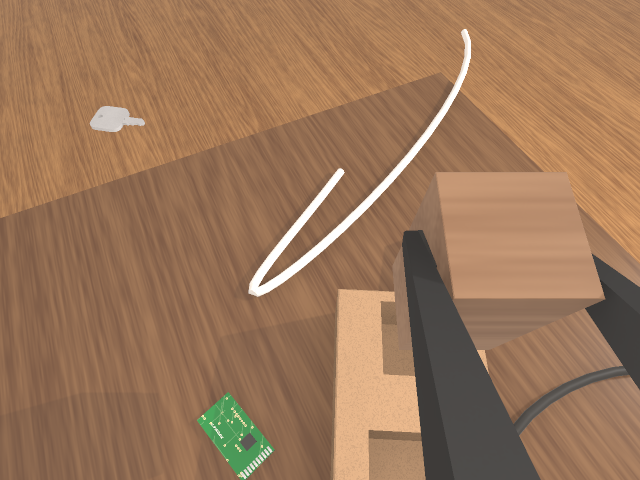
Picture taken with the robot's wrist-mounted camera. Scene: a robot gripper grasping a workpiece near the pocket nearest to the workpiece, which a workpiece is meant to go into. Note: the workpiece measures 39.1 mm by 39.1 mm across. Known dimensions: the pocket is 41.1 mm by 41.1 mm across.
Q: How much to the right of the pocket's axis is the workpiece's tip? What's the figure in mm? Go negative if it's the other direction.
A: -1

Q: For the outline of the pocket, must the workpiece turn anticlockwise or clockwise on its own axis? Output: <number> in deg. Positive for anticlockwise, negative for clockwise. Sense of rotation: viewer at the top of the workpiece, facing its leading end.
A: -3

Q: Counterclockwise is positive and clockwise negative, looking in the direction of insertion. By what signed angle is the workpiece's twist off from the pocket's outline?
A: +3°

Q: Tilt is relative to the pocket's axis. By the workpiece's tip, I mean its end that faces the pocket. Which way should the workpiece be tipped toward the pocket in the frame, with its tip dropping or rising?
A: dropping

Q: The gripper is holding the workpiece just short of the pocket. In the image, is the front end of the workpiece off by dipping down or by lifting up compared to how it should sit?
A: up

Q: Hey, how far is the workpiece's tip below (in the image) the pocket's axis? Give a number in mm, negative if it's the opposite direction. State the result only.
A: -1
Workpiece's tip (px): (438, 306)
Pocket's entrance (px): (419, 337)
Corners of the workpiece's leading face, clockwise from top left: (392, 266), (474, 266), (488, 350), (398, 350)
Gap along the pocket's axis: 43 mm
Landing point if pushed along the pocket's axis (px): (417, 336)
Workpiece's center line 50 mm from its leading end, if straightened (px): (476, 250)
